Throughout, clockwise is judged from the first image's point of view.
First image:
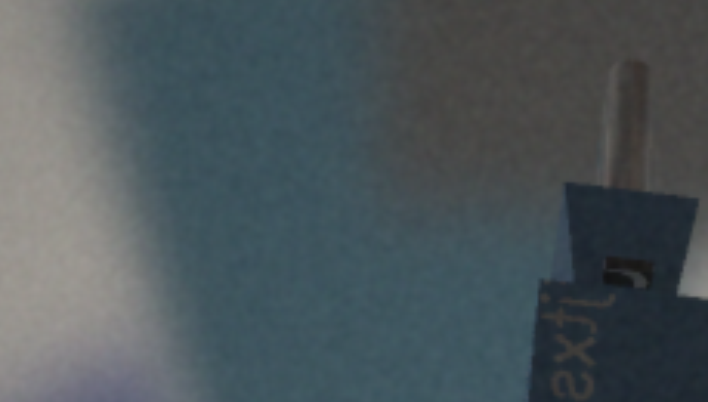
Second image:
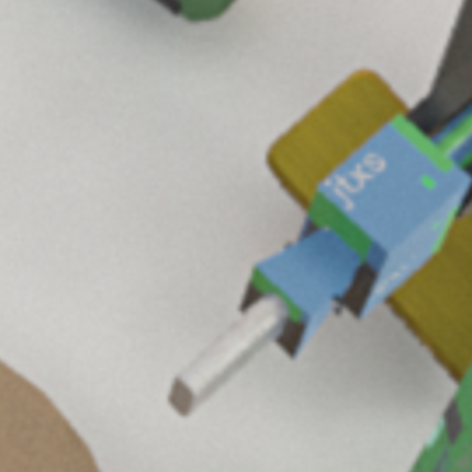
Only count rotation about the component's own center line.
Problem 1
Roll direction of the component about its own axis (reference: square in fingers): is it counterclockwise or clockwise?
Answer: clockwise
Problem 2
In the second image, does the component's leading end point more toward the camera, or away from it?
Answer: toward
